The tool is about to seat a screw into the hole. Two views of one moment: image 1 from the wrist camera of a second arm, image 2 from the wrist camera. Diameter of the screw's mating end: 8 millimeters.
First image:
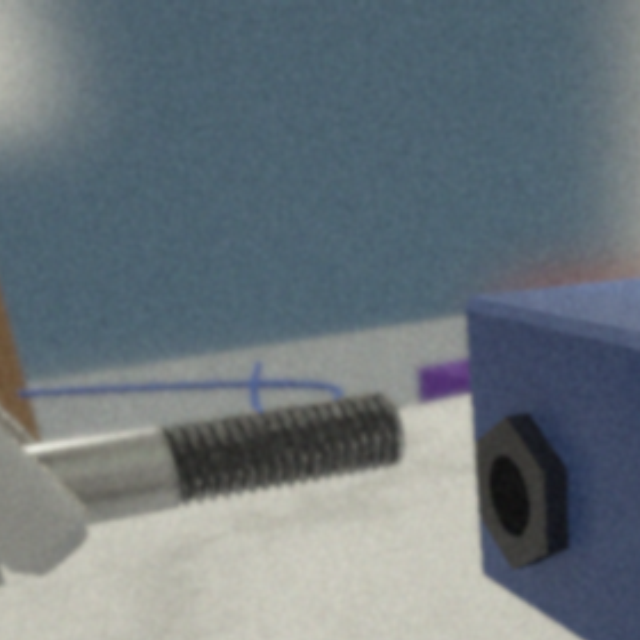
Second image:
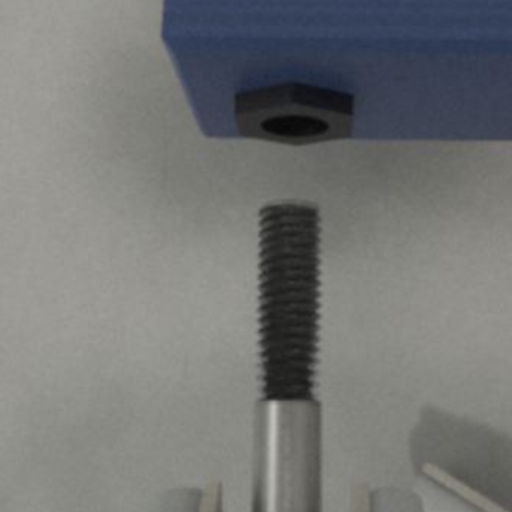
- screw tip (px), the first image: [390, 429]
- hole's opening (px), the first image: [509, 496]
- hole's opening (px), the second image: [295, 126]
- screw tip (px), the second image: [290, 207]
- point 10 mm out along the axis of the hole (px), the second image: [293, 197]
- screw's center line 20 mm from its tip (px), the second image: [288, 377]
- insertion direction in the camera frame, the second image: [0.01, -0.96, 0.29]
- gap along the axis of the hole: 13.7 mm
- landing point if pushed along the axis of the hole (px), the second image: [292, 101]
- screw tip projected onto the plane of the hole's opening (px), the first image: [504, 409]
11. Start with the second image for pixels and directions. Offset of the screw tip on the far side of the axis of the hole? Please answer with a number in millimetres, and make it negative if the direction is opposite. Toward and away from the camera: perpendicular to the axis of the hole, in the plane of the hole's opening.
-9.9
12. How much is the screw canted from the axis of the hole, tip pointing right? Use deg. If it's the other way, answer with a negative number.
0
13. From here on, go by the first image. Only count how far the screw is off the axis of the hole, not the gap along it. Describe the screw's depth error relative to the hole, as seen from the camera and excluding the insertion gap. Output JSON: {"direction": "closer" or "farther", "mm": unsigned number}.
{"direction": "closer", "mm": 2.9}
